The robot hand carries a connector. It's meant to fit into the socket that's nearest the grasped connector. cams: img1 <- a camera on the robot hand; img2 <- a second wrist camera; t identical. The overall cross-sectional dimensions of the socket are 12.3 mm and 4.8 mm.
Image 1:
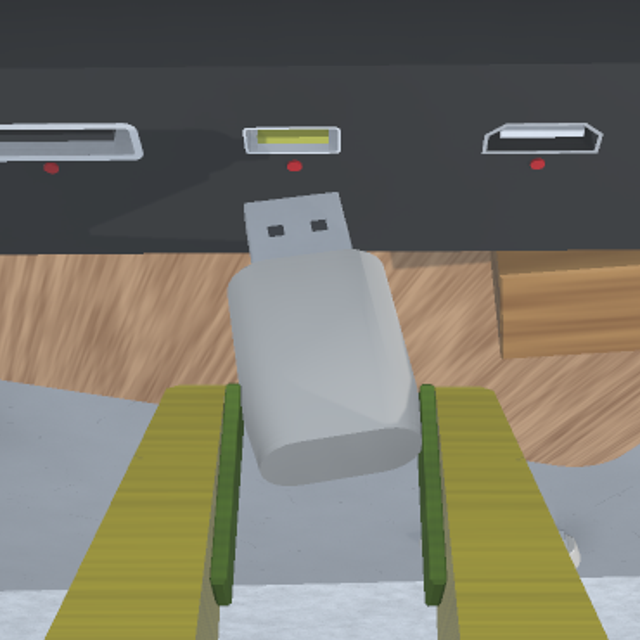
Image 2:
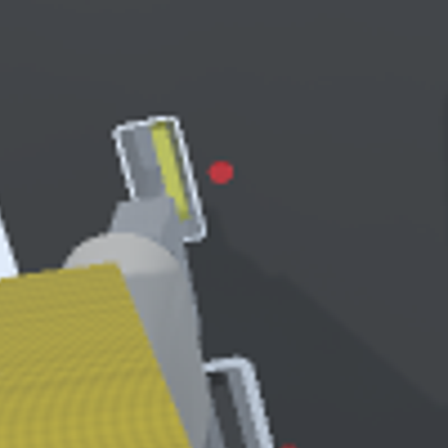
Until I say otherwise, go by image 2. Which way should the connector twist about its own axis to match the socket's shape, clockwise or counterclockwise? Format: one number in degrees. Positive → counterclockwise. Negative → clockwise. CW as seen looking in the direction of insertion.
+2
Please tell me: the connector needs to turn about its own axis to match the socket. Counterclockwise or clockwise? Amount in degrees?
2 deg counterclockwise
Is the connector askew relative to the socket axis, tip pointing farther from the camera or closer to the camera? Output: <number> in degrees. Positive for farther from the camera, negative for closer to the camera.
+9
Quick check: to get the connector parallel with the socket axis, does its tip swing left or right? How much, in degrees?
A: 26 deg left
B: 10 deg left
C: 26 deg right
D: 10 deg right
B
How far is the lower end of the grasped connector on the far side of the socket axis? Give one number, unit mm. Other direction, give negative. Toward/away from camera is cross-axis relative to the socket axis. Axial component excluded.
0
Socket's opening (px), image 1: (292, 140)
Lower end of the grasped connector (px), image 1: (291, 208)
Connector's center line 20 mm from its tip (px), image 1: (316, 331)
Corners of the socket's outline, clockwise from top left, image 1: (245, 129), (337, 128), (338, 151), (248, 152)
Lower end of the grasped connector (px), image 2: (160, 265)
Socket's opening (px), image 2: (160, 183)
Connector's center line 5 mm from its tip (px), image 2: (151, 296)
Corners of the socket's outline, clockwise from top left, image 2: (117, 129), (173, 117), (203, 234), (149, 245)
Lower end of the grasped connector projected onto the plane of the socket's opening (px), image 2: (153, 182)
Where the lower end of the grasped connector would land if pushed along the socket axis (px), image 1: (294, 137)
